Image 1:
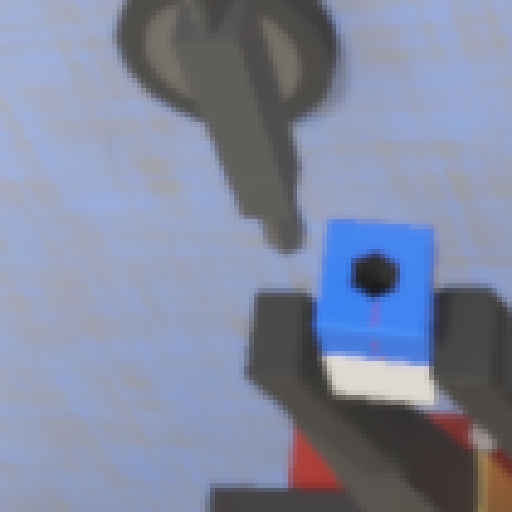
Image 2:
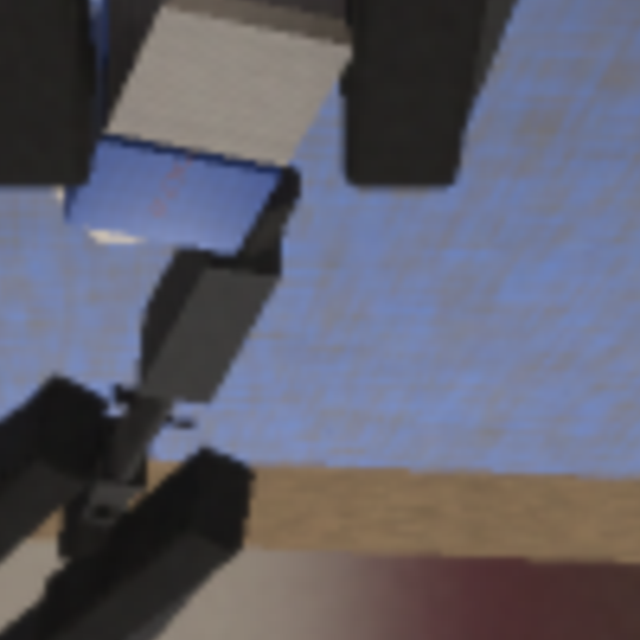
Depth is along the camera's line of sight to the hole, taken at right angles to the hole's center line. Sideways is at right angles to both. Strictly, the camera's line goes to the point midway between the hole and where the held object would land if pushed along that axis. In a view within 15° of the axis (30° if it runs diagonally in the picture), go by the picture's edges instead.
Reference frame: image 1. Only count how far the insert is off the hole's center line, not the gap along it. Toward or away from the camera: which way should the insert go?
Toward the camera

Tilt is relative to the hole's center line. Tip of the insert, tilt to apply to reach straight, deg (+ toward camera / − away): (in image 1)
-13°

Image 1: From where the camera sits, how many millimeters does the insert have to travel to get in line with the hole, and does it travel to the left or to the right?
8 mm, to the right

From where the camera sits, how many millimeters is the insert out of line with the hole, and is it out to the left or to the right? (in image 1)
8 mm, to the left

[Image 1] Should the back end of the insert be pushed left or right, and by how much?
Right, 2°

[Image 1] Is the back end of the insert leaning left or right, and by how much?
Left, 2°

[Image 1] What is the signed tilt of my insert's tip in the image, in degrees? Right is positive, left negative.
2°
